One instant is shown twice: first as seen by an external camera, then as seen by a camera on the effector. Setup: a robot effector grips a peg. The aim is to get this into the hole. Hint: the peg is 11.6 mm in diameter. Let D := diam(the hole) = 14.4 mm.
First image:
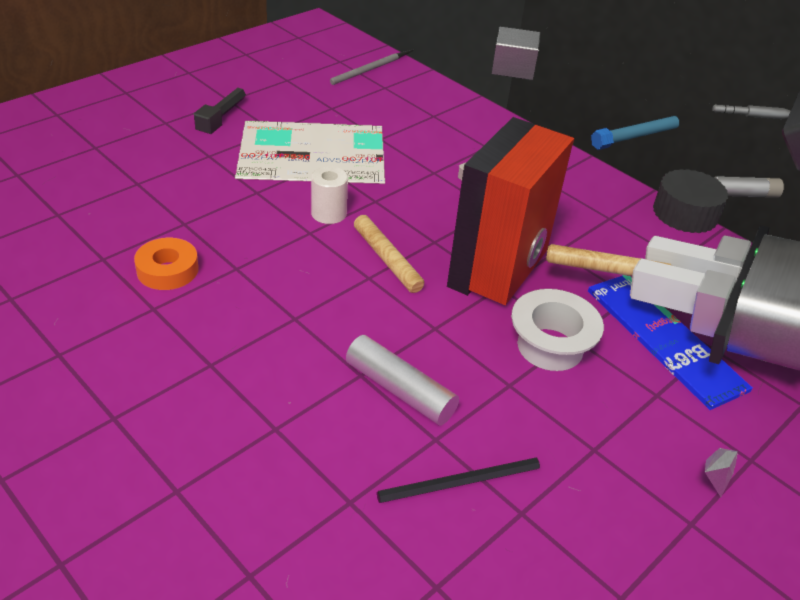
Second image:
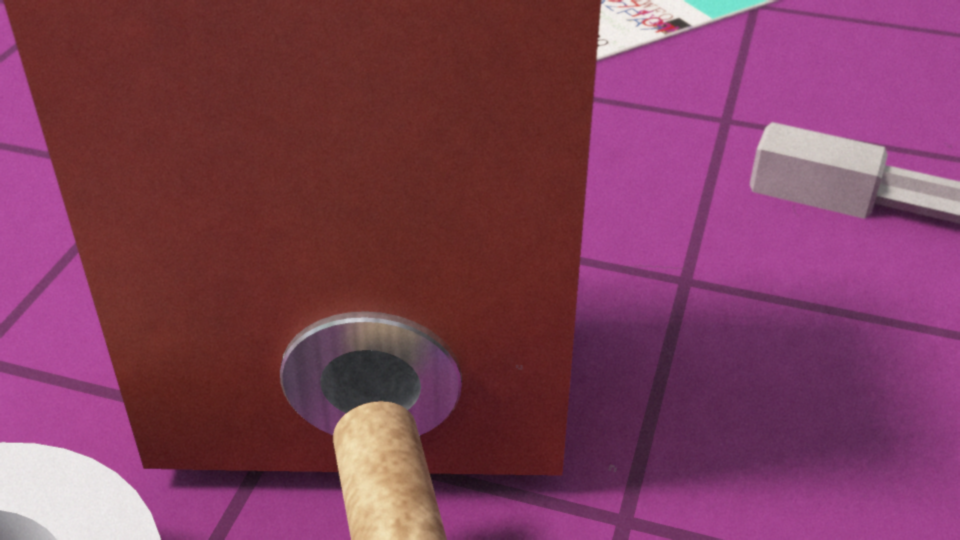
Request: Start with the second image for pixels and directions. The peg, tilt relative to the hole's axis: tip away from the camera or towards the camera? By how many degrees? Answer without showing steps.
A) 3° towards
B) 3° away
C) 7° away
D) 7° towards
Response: C

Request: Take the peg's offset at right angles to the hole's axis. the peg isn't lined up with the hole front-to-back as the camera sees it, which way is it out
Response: back, away from the camera

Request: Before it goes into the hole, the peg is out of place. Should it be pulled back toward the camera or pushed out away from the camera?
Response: Pulled back

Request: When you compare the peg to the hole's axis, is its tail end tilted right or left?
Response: right
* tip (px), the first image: [547, 252]
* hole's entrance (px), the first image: [538, 248]
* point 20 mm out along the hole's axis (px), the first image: [567, 260]
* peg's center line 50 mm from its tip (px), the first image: [629, 266]
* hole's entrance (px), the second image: [370, 385]
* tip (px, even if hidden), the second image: [373, 425]
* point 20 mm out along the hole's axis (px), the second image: [356, 498]
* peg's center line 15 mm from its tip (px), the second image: [391, 505]
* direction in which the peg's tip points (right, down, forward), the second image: [-0.23, -0.57, 0.79]
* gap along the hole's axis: 6 mm
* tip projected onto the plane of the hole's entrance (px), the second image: [377, 392]
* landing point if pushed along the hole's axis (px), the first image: [538, 249]
